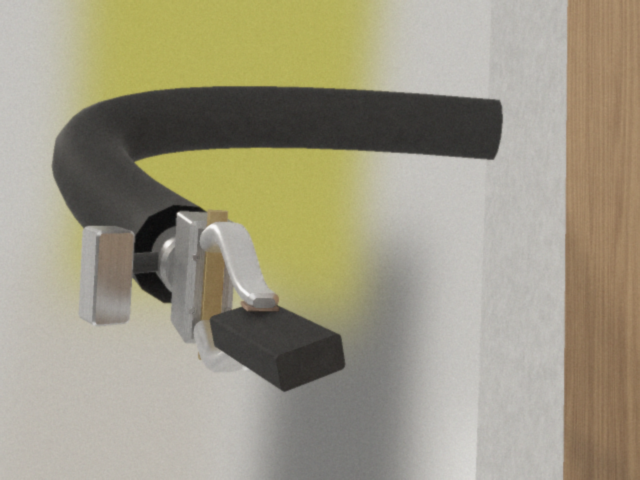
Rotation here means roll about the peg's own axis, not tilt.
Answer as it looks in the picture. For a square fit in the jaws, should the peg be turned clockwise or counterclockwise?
clockwise
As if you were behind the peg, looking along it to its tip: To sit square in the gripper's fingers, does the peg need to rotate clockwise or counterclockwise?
counterclockwise
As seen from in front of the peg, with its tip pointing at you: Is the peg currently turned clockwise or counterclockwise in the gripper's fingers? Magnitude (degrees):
counterclockwise, 15°
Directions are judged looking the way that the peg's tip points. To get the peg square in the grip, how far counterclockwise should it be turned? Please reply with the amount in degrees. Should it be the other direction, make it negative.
+15
